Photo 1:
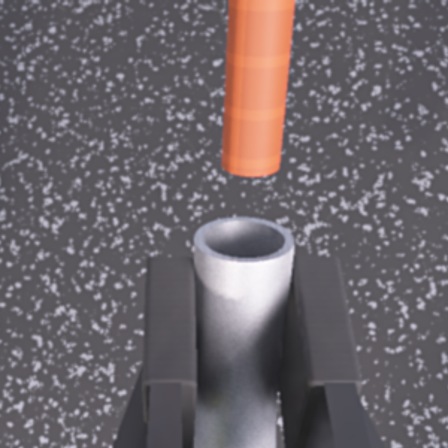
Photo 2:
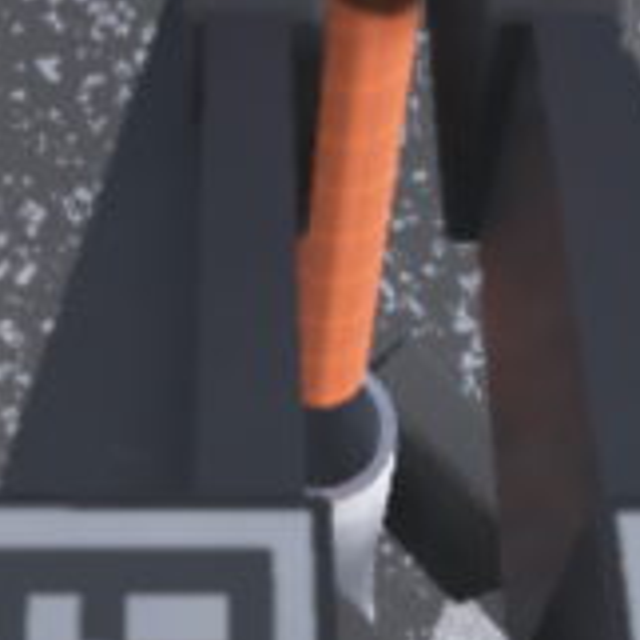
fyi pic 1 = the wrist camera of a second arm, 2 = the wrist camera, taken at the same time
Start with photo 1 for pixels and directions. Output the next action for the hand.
It's lined up and straight, so slide it straight in.
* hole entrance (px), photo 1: (244, 238)
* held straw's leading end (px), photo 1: (250, 165)
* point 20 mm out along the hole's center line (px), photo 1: (251, 111)
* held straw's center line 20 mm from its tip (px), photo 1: (260, 19)
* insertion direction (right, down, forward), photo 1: [0.01, 0.81, 0.58]
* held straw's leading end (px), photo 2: (318, 362)
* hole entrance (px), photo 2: (315, 425)
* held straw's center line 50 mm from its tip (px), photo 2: (353, 41)
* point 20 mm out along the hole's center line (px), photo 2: (326, 327)
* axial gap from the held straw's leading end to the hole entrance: 12 mm
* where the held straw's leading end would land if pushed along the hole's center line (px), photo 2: (313, 419)
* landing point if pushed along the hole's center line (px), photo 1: (245, 237)
